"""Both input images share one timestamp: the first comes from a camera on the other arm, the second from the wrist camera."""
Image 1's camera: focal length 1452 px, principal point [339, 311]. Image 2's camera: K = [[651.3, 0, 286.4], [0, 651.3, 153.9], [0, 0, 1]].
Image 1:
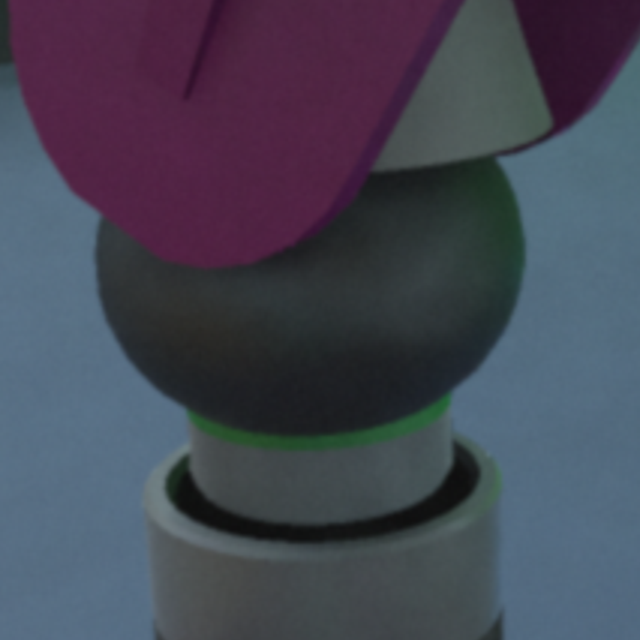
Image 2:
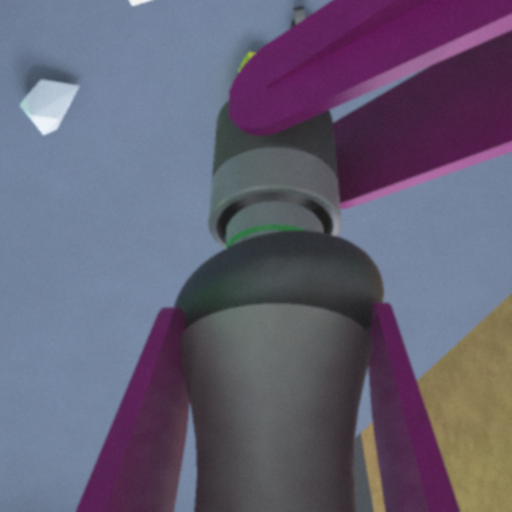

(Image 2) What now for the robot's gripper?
It's lined up and straight, so guide it straight in.
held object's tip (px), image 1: [322, 470]
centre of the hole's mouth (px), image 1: [322, 473]
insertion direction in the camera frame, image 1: [0.04, 0.96, 0.29]
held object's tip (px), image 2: [274, 229]
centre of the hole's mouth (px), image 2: [274, 228]
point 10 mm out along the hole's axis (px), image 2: [274, 281]
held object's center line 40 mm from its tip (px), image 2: [275, 496]
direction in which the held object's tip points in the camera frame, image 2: [-0.01, -0.75, 0.66]
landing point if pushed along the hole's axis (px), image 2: [274, 228]
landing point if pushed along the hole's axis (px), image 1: [322, 473]
